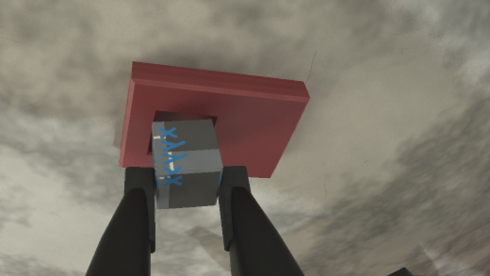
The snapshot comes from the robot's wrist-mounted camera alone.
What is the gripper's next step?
Tilt the gripped block's back end 3.8° to the left, pivoting on its leading end. Turn it 8.1° clockwise, as seen from its back end. Move the gripped block 0.8 mm to the right and 2.2 mm away from the viewer. Then slide it straight in.
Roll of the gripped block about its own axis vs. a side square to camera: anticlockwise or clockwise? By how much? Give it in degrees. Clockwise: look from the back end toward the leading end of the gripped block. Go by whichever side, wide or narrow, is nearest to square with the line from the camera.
Clockwise, 8.8°
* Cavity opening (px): (182, 136)
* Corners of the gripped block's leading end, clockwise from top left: (154, 122), (208, 119), (204, 155), (154, 158)
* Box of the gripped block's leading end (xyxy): [154, 119, 208, 158]
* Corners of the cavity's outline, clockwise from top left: (157, 112), (218, 118), (204, 158), (149, 153)
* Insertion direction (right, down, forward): [-0.01, -0.61, 0.79]
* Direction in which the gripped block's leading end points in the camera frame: [-0.08, -0.62, 0.78]
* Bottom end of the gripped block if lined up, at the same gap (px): (183, 143)
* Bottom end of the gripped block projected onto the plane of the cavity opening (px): (180, 132)
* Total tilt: 3.9°
